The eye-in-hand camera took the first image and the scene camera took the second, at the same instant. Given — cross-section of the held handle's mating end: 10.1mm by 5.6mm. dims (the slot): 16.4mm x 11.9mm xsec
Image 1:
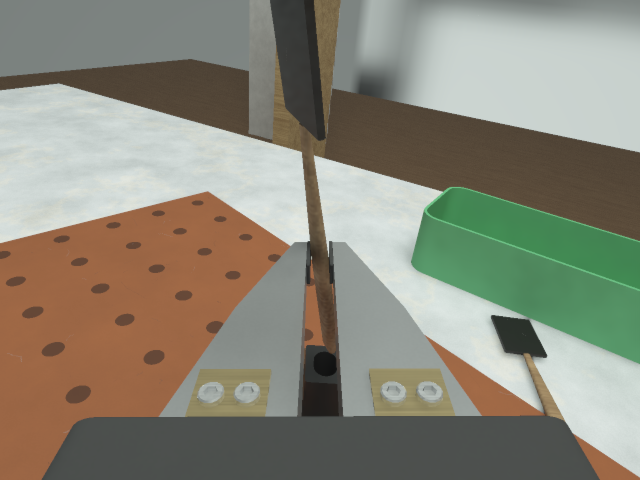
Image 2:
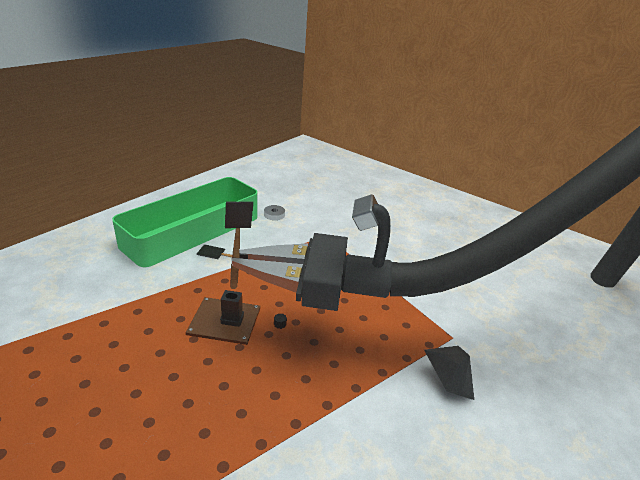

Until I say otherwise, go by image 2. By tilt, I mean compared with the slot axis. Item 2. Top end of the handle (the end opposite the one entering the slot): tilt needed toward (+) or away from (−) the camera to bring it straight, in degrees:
-12°
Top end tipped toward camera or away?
toward
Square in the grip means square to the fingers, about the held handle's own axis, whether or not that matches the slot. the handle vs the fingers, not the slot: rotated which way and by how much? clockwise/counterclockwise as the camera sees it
counterclockwise, 22°
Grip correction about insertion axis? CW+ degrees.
+22°
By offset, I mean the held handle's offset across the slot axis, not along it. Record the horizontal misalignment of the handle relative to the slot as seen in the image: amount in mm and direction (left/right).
3.1 mm right
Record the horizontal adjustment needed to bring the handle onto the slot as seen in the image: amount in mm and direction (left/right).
3.1 mm left
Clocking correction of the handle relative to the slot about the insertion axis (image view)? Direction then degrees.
CW 22 deg
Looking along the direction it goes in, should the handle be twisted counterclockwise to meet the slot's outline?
No.
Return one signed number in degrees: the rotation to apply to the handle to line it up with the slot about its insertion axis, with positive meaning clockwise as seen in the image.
22
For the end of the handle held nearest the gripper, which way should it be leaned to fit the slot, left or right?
left
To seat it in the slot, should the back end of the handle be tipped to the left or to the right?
left
